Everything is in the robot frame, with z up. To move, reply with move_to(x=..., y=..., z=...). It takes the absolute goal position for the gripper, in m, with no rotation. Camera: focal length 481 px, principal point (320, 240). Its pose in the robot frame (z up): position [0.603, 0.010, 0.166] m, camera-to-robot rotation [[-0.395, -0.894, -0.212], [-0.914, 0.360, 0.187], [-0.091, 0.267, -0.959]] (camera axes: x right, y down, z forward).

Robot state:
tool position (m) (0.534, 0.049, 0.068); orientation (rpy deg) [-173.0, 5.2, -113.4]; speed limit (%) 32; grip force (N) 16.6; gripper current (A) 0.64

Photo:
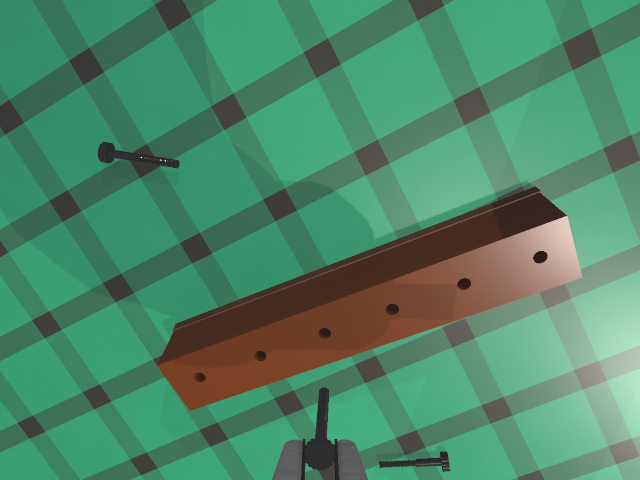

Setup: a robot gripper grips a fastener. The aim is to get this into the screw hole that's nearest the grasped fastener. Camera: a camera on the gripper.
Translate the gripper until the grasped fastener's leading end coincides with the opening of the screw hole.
move_to(x=0.540, y=0.048, z=0.044)
